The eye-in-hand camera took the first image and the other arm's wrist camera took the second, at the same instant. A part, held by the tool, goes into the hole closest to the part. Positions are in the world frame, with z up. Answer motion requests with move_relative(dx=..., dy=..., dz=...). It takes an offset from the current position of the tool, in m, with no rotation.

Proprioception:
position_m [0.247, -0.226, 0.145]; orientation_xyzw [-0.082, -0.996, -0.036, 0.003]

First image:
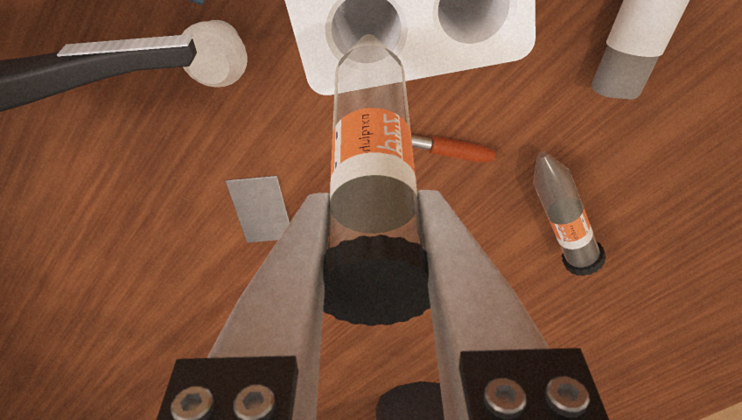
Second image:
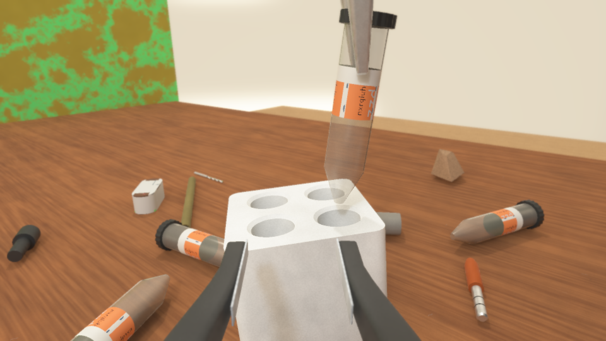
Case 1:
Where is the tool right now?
[0.247, -0.226, 0.145]

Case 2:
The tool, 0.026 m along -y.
move_relative(dx=0.000, dy=-0.026, dz=0.000)
